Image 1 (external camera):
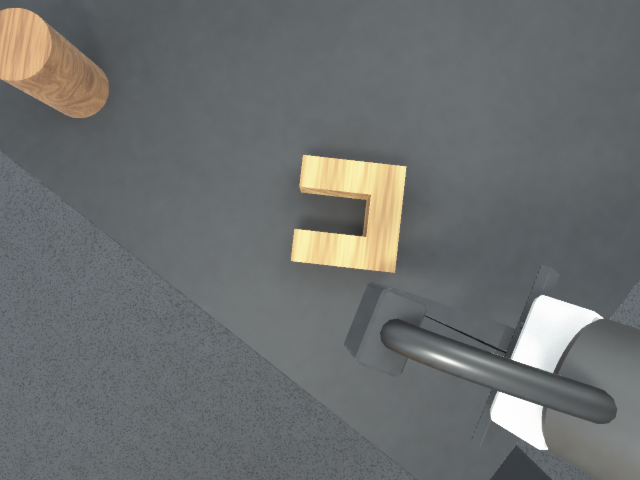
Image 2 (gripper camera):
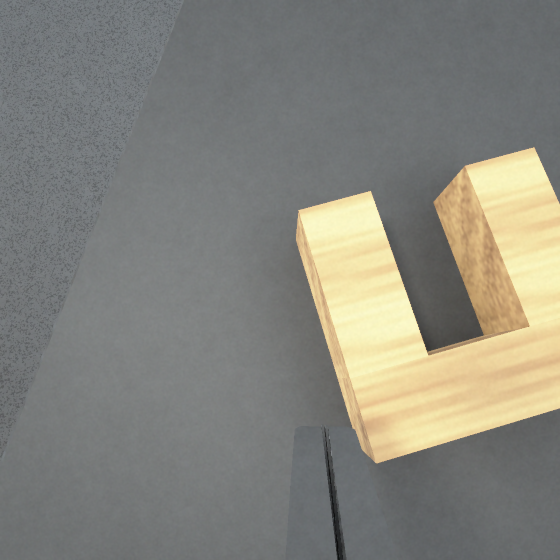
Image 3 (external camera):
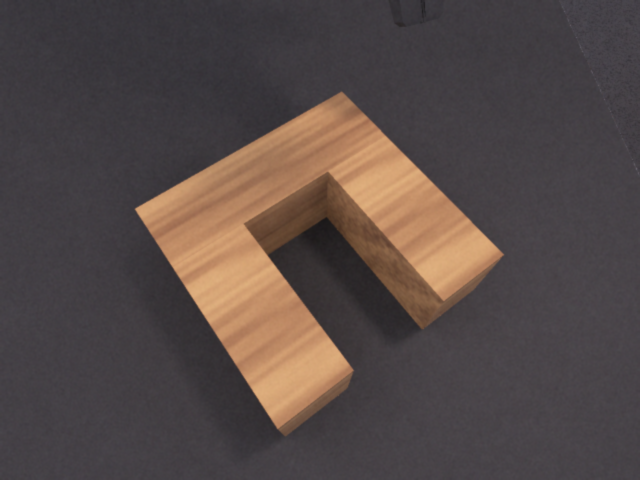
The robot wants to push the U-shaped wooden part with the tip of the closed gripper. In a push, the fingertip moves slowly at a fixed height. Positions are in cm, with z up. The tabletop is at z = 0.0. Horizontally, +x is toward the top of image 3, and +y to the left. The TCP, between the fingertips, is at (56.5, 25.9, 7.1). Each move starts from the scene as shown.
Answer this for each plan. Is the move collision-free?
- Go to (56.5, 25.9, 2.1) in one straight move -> Yes.
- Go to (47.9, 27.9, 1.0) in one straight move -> No.
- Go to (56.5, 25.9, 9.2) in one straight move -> Yes.
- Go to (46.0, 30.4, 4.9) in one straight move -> Yes.
